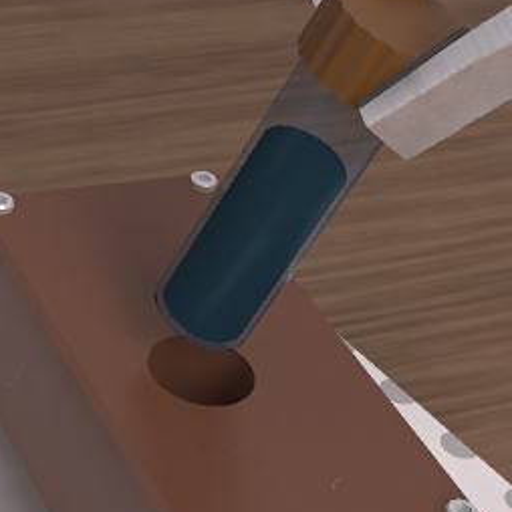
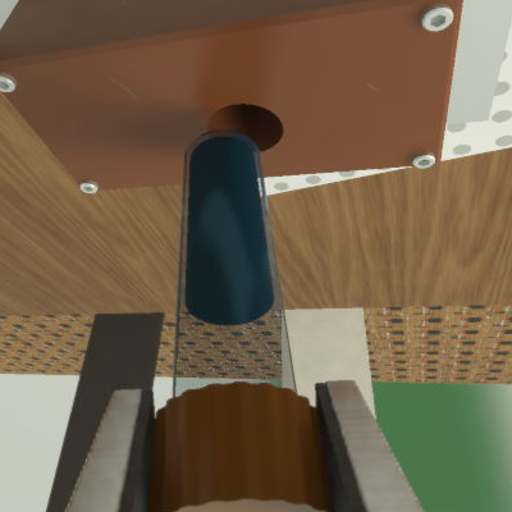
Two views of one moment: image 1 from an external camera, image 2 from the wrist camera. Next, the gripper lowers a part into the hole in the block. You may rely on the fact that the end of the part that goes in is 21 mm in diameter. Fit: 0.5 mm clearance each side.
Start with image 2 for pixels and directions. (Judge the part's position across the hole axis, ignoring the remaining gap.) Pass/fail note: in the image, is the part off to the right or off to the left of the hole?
Off to the left

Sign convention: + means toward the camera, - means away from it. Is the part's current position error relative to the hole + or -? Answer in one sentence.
The error is -.

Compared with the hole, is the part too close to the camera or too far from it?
Too far

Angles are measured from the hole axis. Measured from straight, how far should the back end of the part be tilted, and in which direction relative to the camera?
14°, away from the camera

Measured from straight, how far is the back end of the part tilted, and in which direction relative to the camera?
14°, toward the camera

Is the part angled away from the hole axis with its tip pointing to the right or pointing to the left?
left

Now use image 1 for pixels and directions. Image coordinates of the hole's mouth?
[201, 369]

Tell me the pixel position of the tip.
[199, 315]

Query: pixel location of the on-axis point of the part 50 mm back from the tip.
[319, 135]

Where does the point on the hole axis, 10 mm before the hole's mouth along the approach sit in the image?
[211, 331]

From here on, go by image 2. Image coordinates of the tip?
[222, 157]

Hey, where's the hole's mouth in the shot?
[244, 130]

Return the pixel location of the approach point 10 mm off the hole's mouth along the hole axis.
[243, 158]

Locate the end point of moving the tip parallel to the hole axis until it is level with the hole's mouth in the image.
[224, 131]

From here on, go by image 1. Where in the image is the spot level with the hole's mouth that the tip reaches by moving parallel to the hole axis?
[189, 351]
